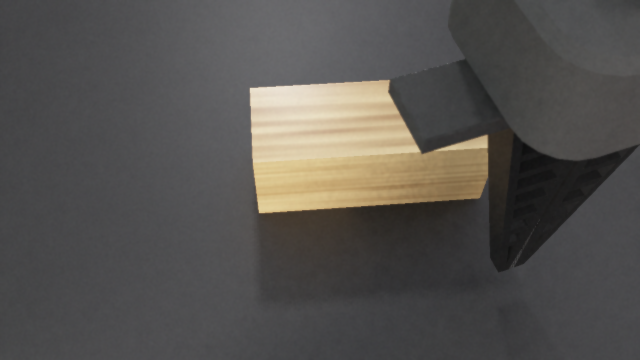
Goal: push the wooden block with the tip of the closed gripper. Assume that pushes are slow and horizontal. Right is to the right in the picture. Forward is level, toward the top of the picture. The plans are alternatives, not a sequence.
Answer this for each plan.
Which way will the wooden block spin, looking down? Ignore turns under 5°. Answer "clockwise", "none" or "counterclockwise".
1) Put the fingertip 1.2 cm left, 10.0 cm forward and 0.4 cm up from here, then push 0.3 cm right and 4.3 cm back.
clockwise
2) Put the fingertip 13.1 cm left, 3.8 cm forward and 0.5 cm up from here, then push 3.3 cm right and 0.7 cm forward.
none
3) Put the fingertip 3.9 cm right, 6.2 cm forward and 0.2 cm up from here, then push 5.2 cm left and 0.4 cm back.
none
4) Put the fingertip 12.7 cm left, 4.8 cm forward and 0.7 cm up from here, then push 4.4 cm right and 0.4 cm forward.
none
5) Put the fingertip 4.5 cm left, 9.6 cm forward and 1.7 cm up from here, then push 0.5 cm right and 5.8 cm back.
clockwise
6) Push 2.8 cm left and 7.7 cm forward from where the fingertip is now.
counterclockwise
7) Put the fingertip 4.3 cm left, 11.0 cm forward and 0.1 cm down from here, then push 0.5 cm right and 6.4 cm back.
clockwise
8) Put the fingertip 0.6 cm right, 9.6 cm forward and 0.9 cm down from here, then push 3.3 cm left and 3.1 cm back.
clockwise
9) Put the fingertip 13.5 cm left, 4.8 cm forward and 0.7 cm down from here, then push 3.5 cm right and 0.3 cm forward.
none
